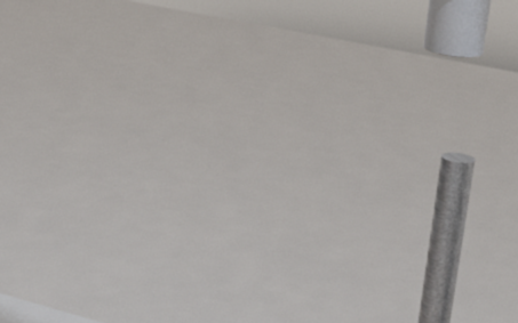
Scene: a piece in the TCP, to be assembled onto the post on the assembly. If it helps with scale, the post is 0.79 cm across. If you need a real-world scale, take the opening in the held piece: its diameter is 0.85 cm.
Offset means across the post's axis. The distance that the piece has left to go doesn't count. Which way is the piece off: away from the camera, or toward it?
away
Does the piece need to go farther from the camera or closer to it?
Closer to the camera, by 1.7 mm.
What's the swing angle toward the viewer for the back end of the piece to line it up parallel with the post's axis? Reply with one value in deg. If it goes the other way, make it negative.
0.0
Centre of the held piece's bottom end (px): (452, 51)
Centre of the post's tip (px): (458, 157)
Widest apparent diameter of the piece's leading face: 60 px
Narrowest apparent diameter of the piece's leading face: 11 px
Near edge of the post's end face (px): (457, 162)
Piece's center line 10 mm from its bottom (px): (459, 5)
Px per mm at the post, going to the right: 4.3
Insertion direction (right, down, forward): [-0.10, 0.89, 0.44]
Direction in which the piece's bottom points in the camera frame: [-0.10, 0.89, 0.44]
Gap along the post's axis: 23.6 mm
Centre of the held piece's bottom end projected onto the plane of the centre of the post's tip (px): (438, 153)
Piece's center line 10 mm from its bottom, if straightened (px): (459, 5)
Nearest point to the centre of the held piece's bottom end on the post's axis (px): (473, 55)
